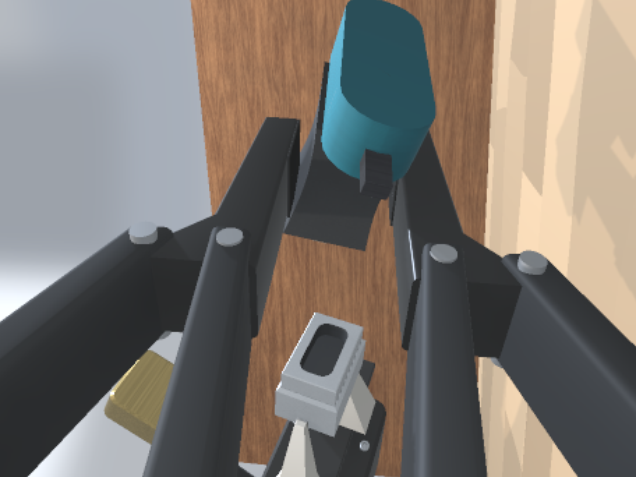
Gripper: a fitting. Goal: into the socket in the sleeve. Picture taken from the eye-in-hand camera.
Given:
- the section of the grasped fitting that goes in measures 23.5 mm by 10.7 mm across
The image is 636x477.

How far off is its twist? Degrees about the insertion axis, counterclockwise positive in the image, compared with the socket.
+19
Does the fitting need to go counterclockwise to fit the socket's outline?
No
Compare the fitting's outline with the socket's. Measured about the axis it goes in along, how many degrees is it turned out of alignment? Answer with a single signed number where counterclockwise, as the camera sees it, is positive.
+19 degrees
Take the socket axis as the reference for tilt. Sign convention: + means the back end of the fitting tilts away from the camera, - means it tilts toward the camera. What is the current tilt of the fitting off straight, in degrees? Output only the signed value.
-13
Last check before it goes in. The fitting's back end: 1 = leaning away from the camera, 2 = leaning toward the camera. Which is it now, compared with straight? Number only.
2
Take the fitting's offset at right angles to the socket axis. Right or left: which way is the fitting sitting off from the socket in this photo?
left
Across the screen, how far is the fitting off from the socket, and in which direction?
5 mm to the left
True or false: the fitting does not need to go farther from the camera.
False
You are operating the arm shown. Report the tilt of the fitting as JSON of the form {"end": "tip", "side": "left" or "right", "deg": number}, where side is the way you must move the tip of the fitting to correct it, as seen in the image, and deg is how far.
{"end": "tip", "side": "right", "deg": 12}
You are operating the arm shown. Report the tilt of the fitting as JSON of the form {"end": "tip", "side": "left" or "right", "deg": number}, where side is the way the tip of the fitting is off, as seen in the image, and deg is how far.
{"end": "tip", "side": "left", "deg": 12}
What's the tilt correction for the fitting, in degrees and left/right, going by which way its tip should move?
12° right
